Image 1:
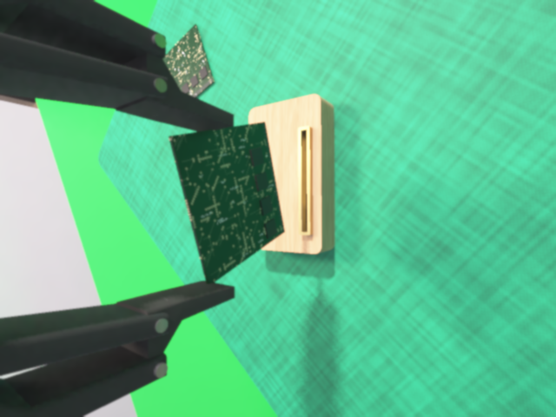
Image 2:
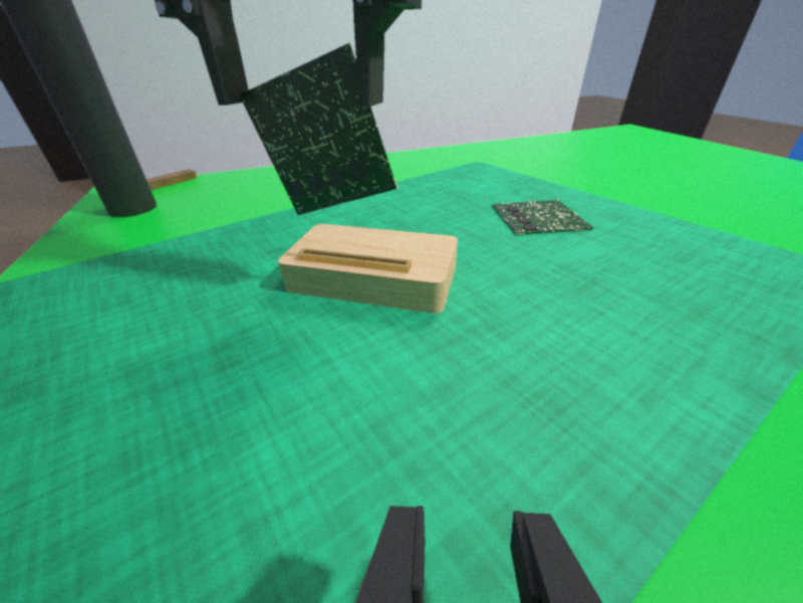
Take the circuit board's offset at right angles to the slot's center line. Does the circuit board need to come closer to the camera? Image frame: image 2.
Yes.
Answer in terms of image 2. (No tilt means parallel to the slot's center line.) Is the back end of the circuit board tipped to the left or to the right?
left
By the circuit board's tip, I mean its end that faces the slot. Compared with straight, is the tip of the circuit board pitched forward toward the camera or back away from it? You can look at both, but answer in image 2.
The tip is pitched forward toward the camera.
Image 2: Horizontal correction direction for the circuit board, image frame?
right
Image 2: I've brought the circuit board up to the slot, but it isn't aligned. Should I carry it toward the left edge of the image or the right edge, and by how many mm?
The right edge, 1.0 mm
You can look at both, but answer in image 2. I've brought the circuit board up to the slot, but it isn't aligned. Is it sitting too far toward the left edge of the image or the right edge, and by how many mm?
The left edge, 1.0 mm
